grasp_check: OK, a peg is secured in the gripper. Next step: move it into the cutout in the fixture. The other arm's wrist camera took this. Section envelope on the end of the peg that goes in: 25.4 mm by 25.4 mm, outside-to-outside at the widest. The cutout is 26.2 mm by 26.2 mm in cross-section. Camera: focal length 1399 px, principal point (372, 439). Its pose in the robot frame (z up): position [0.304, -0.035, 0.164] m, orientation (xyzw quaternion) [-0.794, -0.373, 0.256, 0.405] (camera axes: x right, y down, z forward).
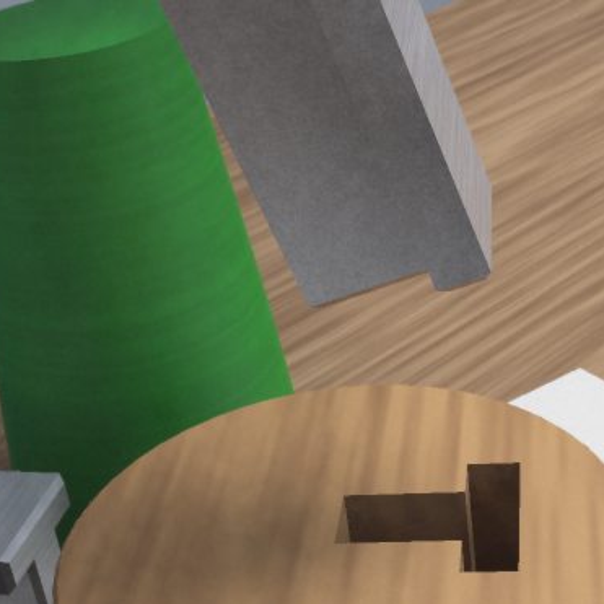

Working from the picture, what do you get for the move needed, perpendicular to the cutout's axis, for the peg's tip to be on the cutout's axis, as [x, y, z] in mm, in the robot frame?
[3.4, -2.7, 0.0]
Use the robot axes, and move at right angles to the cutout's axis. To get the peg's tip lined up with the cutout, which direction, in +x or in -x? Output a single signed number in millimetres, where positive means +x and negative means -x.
3.4
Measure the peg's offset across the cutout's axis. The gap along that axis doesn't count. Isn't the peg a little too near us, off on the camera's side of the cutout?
No
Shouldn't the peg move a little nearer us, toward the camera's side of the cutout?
Yes
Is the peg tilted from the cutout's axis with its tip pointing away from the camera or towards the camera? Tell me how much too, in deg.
1° towards
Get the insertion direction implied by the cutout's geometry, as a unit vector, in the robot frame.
[0.00, 0.00, -1.00]
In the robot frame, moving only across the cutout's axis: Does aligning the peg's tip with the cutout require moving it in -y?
Yes
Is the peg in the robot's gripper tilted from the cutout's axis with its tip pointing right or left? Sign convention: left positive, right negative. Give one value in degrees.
-17
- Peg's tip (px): (404, 266)
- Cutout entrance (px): (428, 516)
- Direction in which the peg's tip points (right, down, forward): [0.38, 0.78, 0.50]
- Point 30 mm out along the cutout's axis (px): (409, 335)
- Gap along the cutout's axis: 38.1 mm
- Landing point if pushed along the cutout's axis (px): (428, 499)
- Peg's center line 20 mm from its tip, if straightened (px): (389, 121)
